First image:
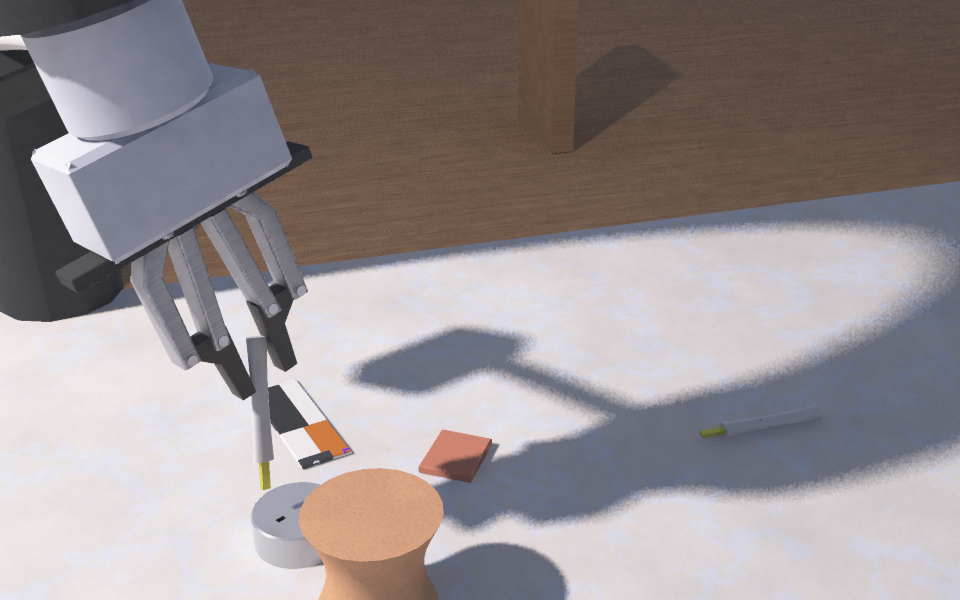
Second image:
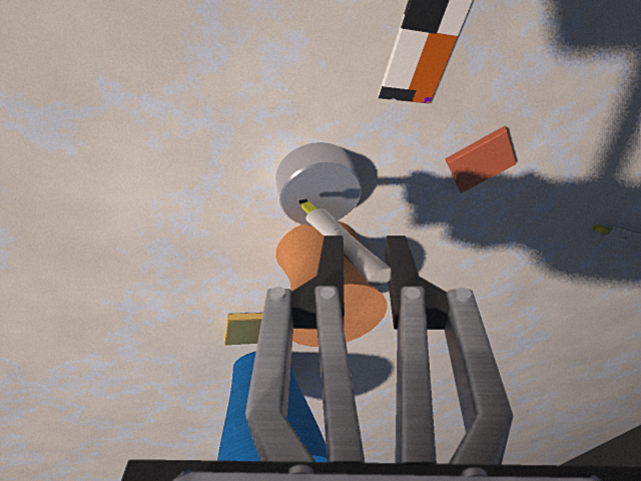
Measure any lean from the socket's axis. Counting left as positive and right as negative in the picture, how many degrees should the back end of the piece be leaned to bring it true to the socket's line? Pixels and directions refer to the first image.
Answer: 3°
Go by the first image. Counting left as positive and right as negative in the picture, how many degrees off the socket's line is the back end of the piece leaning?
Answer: -3°
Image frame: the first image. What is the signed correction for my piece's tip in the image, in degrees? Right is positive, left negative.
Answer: 3°
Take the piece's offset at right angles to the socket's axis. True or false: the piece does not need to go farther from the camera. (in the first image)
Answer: True
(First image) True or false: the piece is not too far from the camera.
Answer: False
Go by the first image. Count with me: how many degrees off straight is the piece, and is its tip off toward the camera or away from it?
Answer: 22 degrees, toward the camera.
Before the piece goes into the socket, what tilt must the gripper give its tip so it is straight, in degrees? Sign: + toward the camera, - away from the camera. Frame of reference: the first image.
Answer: -22°
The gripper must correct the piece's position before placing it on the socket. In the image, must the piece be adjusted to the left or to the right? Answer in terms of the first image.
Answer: To the right
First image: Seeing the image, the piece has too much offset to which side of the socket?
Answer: The left
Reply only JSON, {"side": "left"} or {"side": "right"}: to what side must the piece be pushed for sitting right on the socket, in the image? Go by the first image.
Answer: {"side": "right"}
